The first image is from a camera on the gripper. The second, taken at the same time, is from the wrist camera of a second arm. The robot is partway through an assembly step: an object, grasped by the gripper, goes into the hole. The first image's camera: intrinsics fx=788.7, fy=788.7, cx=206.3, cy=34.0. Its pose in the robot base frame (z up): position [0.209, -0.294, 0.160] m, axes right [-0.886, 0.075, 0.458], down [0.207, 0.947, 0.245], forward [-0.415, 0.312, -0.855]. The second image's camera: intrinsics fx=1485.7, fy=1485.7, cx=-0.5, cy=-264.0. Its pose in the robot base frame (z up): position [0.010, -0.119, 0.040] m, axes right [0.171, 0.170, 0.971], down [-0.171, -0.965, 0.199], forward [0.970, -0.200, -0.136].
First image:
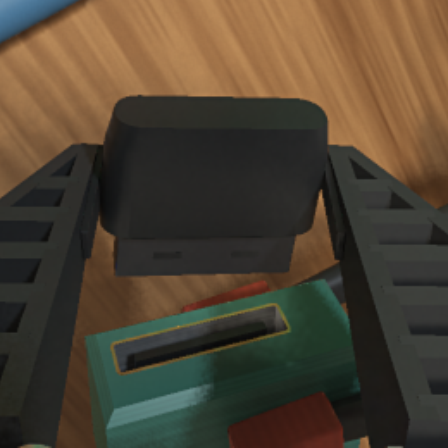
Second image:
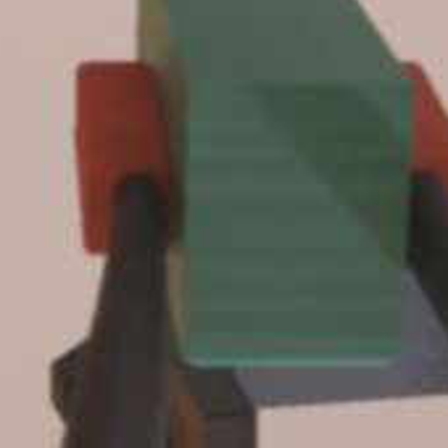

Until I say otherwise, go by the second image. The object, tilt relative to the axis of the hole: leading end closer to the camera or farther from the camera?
Farther
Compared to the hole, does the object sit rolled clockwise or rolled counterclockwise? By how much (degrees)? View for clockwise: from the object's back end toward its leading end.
Clockwise, 9°
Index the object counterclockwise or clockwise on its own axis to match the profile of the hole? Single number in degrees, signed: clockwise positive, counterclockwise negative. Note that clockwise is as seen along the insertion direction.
-9
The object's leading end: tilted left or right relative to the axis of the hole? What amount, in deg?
Left, 1°
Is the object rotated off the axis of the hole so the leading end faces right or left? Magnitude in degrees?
Left, 1°
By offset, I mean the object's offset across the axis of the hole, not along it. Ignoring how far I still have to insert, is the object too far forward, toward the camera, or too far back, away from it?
It's too far forward.
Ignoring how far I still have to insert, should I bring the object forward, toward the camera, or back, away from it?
I should bring it back.
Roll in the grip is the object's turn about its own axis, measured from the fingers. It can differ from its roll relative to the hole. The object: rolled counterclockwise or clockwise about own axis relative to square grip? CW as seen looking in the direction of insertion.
Counterclockwise
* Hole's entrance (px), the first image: (201, 337)
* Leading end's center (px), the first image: (201, 263)
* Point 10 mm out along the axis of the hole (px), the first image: (201, 296)
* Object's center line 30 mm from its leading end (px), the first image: (221, 118)
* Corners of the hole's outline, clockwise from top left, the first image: (112, 345), (275, 305), (288, 330), (120, 373)
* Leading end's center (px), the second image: (188, 343)
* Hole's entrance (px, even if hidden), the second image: (225, 223)
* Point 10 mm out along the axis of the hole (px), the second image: (223, 307)
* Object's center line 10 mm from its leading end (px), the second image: (188, 431)
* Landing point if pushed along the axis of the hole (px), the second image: (191, 228)
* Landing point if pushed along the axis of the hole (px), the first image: (201, 319)
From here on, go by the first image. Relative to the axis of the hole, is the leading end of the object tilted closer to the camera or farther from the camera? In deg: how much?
Closer, 1°
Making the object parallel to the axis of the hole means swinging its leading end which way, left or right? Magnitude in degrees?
Right, 6°
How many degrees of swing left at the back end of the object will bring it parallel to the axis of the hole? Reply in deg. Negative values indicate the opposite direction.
+6
